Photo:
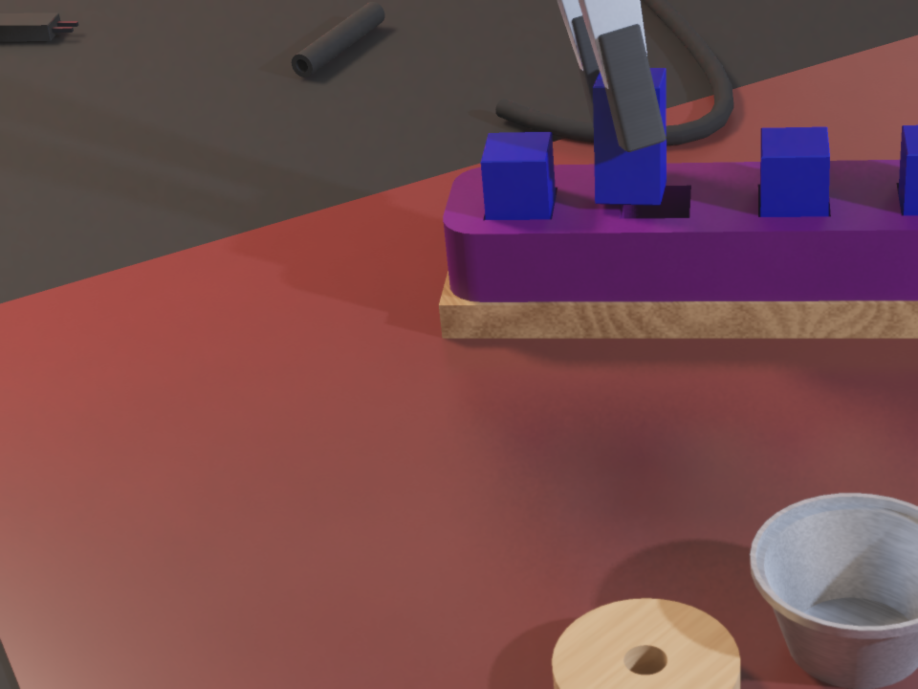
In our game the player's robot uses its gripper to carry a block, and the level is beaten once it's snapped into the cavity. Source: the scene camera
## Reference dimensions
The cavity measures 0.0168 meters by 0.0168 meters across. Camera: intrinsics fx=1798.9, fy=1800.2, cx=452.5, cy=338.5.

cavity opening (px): (655,201)
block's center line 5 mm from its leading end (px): (630,174)
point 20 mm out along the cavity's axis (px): (653,127)
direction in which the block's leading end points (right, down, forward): [0.05, 0.91, 0.42]
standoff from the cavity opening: 1.2 mm
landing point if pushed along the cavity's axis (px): (631,197)
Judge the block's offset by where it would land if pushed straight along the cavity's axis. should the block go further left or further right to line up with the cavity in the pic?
further right
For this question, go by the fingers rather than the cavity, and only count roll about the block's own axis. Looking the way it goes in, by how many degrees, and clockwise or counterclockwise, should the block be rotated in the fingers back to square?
It should be rotated 21° counterclockwise back to square.
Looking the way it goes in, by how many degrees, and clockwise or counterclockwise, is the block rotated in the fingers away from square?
It's rotated 21° clockwise away from square.
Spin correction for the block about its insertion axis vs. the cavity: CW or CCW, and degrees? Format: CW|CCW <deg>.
CCW 3
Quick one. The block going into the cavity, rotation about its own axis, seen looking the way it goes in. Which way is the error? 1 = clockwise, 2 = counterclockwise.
1
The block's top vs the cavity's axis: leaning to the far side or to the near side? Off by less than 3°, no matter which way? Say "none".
far side
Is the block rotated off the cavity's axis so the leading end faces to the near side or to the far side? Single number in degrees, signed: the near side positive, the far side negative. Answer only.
7
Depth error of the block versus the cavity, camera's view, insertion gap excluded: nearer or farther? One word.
farther
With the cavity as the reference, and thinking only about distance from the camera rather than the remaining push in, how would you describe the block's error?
Further from the camera than the target
